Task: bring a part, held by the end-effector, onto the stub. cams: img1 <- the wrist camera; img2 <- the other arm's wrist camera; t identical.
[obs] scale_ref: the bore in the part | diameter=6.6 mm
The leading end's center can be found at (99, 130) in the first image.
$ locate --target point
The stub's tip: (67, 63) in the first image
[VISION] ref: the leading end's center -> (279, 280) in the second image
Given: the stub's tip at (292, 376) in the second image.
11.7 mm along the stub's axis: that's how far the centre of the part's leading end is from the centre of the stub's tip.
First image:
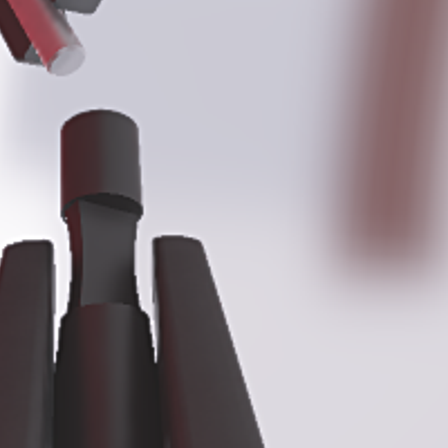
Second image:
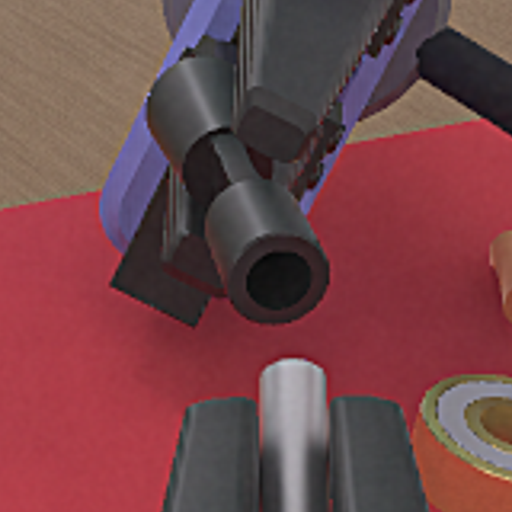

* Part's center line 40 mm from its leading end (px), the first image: (107, 420)
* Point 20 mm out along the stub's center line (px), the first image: (130, 171)
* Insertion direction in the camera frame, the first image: [-0.41, -0.72, 0.56]
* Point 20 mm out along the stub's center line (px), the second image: (290, 219)
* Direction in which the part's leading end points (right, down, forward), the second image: [0.22, 0.40, -0.89]
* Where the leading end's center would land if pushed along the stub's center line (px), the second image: (279, 376)
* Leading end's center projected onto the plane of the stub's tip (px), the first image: (64, 69)
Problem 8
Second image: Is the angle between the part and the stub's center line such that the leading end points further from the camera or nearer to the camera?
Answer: Nearer
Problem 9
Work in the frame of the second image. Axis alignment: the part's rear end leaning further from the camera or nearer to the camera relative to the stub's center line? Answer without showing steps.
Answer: Further
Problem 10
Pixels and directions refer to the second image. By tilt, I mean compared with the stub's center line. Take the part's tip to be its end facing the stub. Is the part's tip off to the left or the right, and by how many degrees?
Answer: The right, 12°
